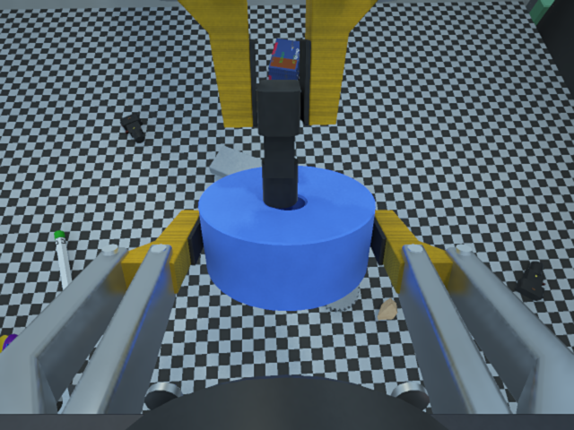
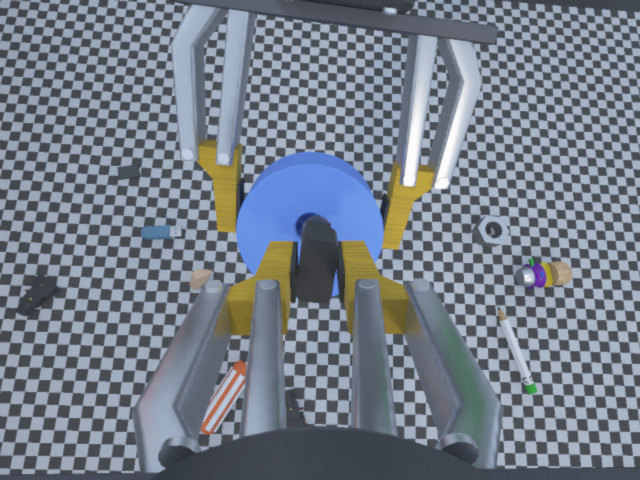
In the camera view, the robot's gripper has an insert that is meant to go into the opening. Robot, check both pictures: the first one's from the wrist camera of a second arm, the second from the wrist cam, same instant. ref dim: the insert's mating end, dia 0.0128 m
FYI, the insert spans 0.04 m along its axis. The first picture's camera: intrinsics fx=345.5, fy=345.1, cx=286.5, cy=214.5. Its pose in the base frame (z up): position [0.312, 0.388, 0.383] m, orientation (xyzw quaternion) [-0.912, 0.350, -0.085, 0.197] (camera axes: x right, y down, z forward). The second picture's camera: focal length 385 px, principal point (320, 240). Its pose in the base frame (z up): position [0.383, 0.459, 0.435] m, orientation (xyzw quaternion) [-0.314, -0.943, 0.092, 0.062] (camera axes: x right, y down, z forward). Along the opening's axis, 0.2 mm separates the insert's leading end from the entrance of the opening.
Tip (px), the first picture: (280, 200)
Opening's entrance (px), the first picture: (287, 201)
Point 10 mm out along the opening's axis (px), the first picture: (287, 176)
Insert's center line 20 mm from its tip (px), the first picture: (279, 148)
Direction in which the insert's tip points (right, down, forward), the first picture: [0.00, 0.88, 0.48]
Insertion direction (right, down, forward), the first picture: [0.00, 0.88, 0.48]
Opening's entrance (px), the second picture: (310, 227)
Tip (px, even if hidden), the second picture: (316, 228)
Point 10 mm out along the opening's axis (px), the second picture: (310, 236)
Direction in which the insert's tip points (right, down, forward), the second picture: [-0.01, -0.41, 0.91]
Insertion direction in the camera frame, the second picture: [-0.01, -0.41, 0.91]
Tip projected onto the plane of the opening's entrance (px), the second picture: (316, 228)
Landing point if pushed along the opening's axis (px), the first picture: (280, 201)

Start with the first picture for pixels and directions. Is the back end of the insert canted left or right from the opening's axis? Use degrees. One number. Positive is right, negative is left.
0
